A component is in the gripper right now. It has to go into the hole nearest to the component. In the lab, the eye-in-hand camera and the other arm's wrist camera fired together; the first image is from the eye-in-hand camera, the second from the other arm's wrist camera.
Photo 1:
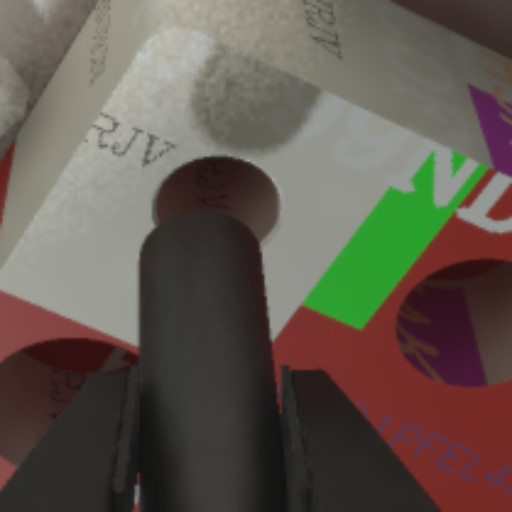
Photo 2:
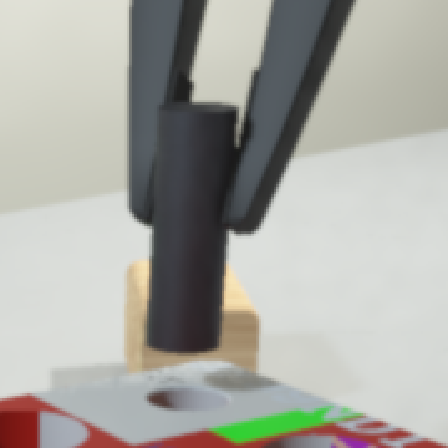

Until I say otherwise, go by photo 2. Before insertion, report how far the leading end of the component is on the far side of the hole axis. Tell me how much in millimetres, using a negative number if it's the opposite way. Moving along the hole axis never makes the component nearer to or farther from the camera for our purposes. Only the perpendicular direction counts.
2.1
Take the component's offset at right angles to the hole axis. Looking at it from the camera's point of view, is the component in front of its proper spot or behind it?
behind
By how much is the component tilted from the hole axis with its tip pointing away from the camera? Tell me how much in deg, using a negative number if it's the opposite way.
1
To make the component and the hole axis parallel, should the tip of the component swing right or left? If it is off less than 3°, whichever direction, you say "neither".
neither
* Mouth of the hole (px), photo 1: (218, 209)
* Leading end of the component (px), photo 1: (200, 259)
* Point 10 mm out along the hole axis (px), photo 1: (219, 258)
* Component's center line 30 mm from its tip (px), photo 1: (210, 444)
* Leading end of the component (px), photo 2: (182, 343)
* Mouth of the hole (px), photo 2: (188, 398)
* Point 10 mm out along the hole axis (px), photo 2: (190, 353)
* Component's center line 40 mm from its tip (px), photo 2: (195, 151)
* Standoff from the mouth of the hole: 11.5 mm
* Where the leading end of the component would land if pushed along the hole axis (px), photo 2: (180, 394)
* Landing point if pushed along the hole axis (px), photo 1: (199, 202)
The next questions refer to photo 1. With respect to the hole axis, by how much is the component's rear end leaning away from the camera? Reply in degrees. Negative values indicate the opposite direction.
0
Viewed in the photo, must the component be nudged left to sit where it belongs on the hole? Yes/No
No
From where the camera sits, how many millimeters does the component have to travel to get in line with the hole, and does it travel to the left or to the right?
2.5 mm, to the right
